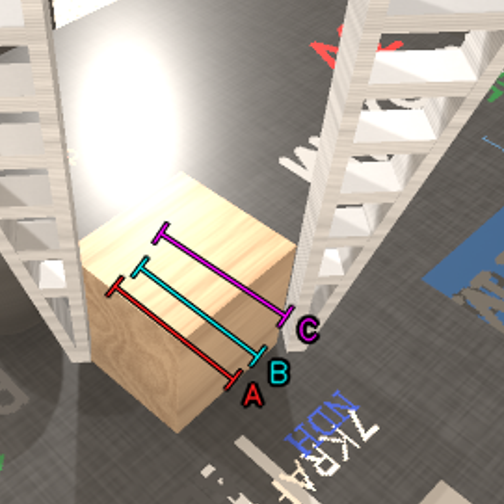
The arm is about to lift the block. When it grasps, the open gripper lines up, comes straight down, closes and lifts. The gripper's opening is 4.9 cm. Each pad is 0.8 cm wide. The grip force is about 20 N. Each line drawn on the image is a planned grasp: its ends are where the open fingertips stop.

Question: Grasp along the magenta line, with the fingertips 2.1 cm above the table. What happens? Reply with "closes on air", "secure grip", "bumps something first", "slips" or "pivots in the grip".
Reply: secure grip
